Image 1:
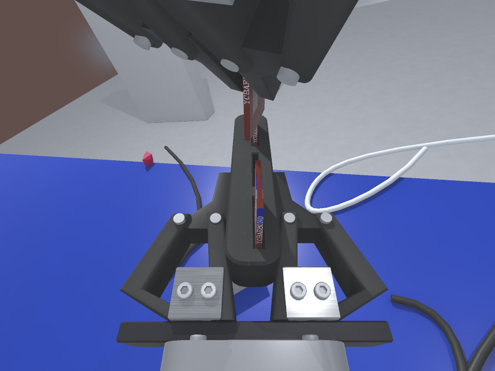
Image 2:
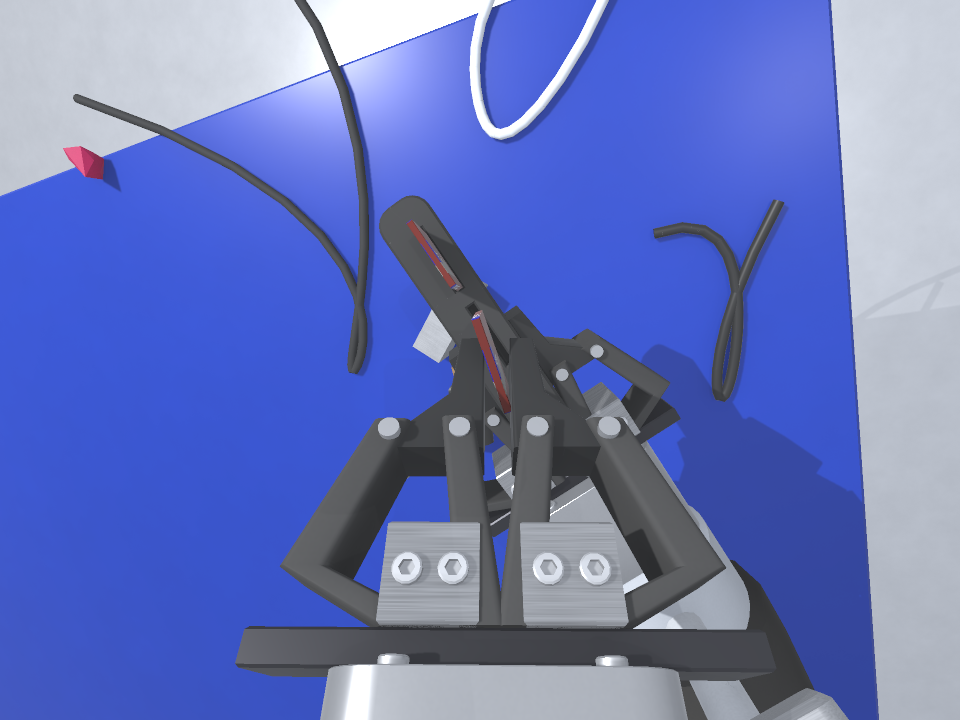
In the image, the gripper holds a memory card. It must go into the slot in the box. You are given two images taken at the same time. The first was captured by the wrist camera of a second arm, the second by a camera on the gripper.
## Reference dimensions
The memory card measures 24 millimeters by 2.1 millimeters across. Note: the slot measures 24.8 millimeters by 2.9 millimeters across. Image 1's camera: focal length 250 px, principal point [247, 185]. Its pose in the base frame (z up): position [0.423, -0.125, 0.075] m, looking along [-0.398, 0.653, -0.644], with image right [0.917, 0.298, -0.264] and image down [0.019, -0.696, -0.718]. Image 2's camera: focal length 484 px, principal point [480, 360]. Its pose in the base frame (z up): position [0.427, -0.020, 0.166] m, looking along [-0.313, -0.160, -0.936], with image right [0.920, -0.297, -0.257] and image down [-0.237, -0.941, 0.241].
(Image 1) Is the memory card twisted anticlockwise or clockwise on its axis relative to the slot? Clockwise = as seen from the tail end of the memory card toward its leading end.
clockwise

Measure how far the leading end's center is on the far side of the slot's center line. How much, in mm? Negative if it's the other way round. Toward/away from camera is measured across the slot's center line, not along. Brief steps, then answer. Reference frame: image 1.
Leading end at [255, 124], slot at [256, 168]
Gap along the axis ≈ 24.7 mm
Pushed straight in, it lands at [254, 171]
Its miss has a component of 4.0 px nearer to the camera
Scale that way ≈ 1.33 px/mm
Offset = 4.0 / 1.33 = 3.0 mm
Answer: -3.0

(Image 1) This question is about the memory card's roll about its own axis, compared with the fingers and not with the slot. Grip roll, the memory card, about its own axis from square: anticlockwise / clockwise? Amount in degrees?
anticlockwise, 19 degrees
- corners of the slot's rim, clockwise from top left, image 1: [252, 152], [258, 152], [260, 185], [253, 185]
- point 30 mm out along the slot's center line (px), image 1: [257, 108]
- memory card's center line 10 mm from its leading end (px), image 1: [255, 100]
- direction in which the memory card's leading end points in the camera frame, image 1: [0.02, 0.71, 0.71]
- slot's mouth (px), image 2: [490, 334]
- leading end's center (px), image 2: [492, 348]
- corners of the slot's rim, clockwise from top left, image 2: [467, 308], [473, 303], [513, 361], [506, 366]
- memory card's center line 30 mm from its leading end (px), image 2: [492, 364]
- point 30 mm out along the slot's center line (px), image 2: [488, 340]
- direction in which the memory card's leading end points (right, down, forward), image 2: [0.02, -0.15, 0.99]
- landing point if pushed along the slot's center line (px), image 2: [493, 342]

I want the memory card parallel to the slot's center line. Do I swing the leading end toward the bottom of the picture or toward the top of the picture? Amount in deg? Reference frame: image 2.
down, 3 degrees

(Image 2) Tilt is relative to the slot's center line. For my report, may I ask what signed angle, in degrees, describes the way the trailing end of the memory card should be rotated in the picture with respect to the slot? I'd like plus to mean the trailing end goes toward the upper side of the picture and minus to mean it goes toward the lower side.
+3°
